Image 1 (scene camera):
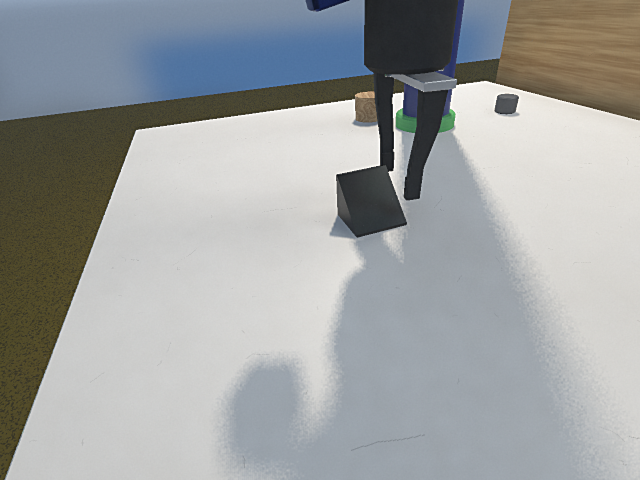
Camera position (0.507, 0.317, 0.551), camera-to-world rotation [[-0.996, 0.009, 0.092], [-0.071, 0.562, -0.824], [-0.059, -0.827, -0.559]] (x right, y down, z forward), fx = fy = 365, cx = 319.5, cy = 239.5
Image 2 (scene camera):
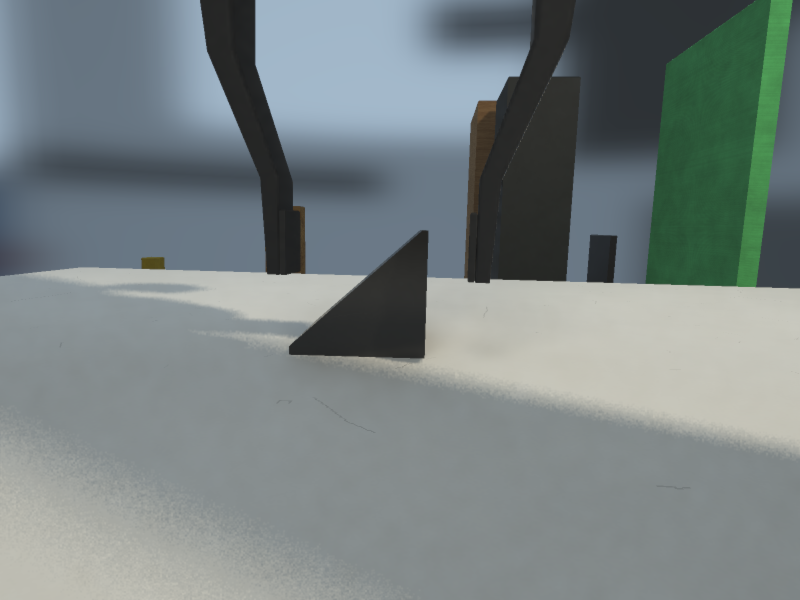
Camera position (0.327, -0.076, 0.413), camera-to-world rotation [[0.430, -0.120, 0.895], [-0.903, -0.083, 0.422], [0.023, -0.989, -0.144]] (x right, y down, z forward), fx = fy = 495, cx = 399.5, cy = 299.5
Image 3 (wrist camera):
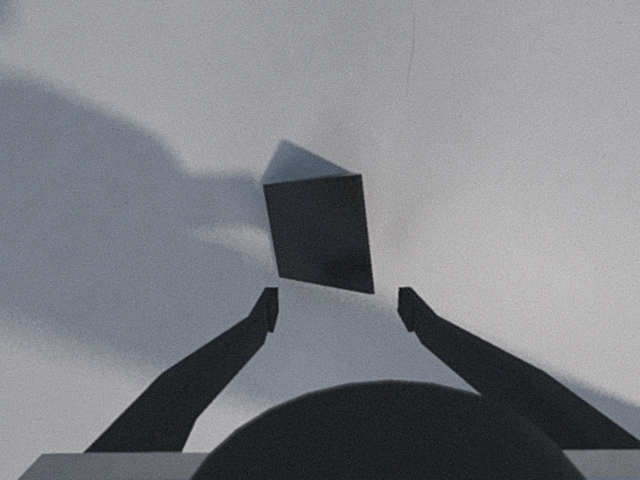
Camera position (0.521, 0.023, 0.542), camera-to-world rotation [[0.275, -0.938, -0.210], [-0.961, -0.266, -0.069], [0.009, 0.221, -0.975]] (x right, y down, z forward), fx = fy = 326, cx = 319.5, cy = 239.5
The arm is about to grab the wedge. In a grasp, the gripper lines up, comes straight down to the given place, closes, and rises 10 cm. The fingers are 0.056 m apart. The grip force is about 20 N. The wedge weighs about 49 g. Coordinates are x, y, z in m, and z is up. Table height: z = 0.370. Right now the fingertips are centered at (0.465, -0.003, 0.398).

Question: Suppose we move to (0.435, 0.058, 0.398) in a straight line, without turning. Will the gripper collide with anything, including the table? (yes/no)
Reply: no
